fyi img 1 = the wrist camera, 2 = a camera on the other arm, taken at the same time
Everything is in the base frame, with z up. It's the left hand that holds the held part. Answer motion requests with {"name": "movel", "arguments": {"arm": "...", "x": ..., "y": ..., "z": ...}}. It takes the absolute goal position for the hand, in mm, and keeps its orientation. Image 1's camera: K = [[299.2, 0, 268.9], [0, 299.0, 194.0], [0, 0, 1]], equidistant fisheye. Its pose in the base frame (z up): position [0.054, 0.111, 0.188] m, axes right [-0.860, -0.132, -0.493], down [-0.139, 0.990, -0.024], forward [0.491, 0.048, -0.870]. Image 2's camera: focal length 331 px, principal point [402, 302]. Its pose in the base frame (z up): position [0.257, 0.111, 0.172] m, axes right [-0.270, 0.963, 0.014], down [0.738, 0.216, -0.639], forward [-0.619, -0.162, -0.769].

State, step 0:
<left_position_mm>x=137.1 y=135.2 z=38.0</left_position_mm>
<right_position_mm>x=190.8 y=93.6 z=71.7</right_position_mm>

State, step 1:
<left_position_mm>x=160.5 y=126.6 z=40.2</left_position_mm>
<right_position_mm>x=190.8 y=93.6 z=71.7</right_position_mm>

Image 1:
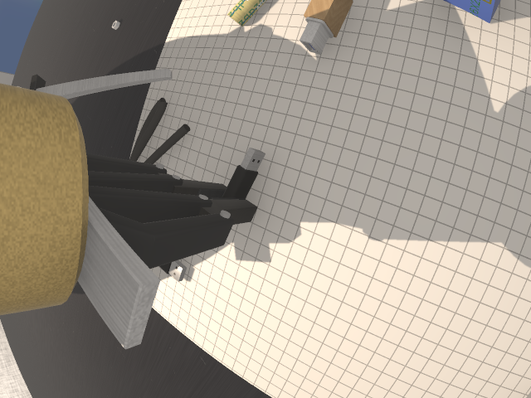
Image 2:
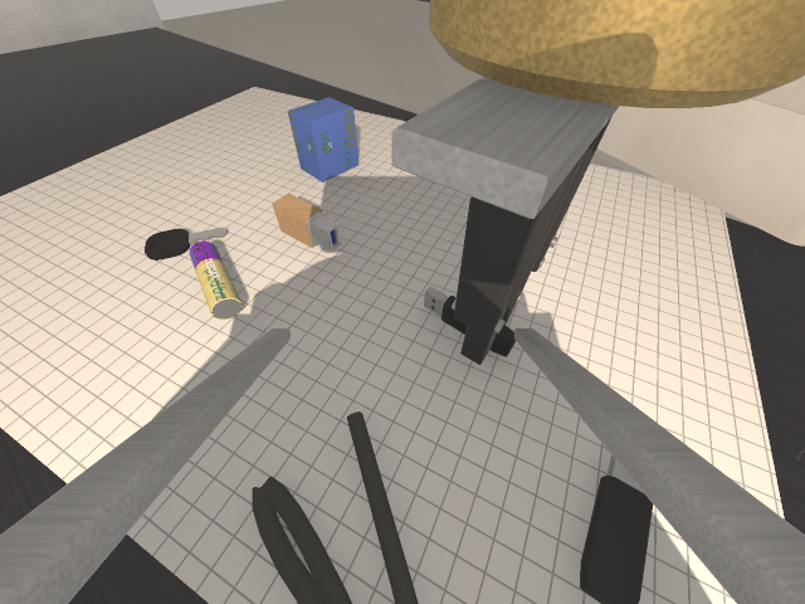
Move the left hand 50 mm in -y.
{"name": "movel", "arguments": {"arm": "left", "x": 160.5, "y": 76.6, "z": 40.2}}
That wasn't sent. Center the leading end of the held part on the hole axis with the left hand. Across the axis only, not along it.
{"name": "movel", "arguments": {"arm": "left", "x": 156.8, "y": 127.9, "z": 42.5}}
